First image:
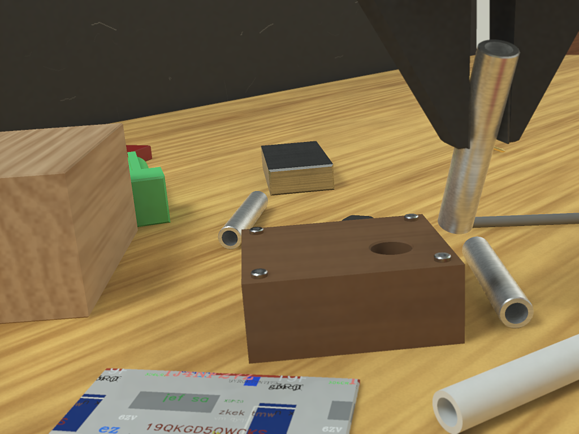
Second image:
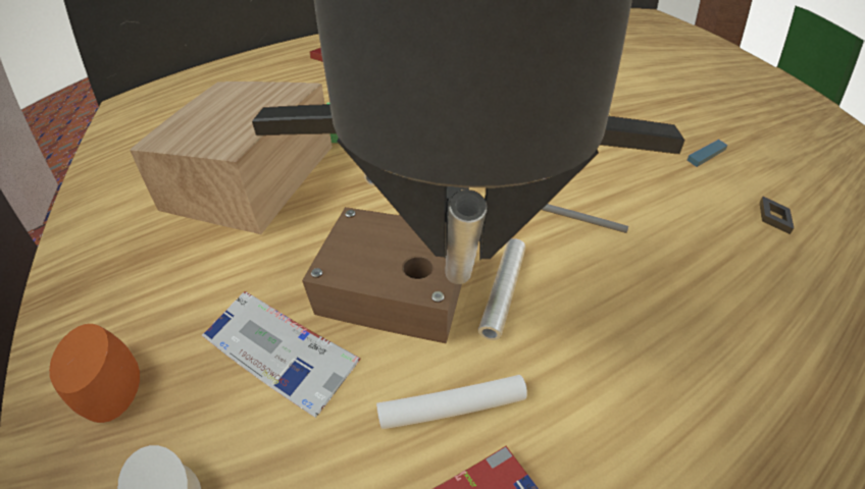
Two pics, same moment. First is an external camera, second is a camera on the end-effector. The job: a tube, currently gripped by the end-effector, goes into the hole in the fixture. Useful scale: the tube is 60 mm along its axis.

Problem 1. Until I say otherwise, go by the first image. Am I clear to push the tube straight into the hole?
No. Swing the tube's upper end 10° left and 20° away from the camera, pivoting on its tip. Move the tube 20.4 mm left and 1.4 mm away from the camera. Then push it straight in.
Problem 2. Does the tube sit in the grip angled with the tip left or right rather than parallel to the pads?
left
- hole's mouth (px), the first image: (391, 246)
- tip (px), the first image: (455, 223)
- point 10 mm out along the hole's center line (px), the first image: (390, 217)
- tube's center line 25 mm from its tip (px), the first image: (471, 157)
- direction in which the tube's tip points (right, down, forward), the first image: [-0.05, 0.78, 0.63]
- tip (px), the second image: (458, 271)
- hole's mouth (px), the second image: (417, 266)
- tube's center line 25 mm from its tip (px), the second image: (461, 249)
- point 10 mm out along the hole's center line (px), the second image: (417, 251)
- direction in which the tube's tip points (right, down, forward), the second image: [0.01, 0.39, 0.92]
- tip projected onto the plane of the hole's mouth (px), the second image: (457, 284)
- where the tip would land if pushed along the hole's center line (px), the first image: (455, 247)
